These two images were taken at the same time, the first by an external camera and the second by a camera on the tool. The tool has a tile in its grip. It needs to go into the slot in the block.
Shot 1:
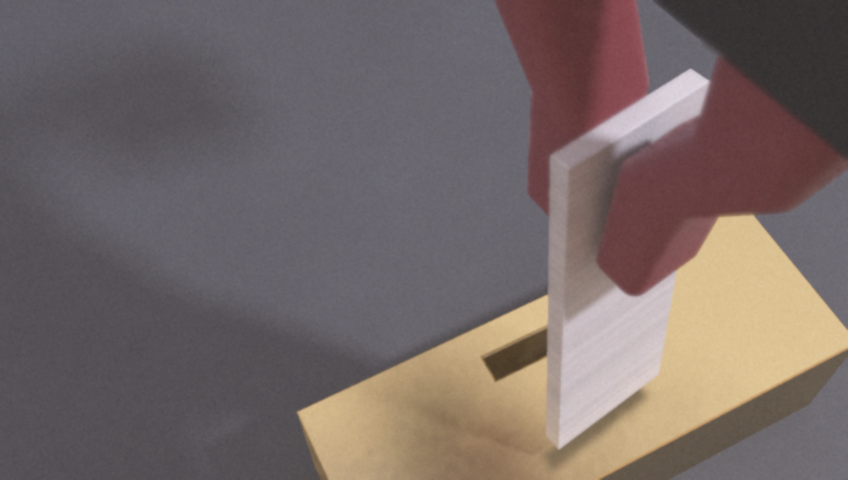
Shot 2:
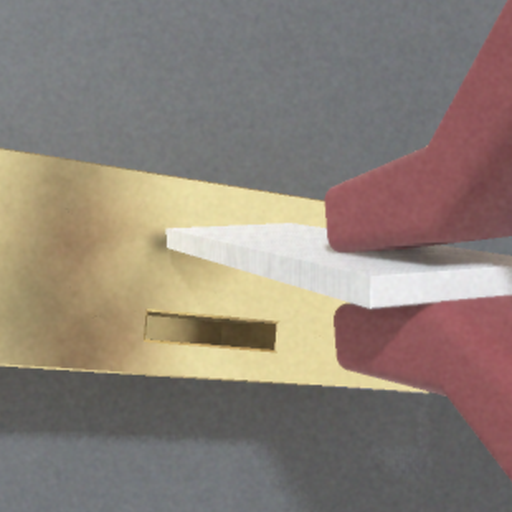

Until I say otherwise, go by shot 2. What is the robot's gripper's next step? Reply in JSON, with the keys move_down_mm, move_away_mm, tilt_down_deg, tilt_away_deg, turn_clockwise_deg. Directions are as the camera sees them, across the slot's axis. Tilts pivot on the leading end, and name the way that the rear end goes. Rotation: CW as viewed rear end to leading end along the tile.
{"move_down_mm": 20.0, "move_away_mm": -3.2, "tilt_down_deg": -9, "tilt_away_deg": 2, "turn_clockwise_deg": 10}
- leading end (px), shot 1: (603, 405)
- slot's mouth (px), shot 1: (548, 339)
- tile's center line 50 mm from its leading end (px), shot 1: (618, 253)
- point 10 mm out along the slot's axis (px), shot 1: (552, 319)
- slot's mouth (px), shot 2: (214, 331)
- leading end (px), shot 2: (230, 235)
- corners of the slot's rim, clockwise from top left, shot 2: (148, 311), (277, 323), (275, 350), (146, 339)
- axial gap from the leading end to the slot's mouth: 5.6 mm
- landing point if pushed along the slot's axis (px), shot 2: (220, 237)
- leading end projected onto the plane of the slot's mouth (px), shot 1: (599, 415)
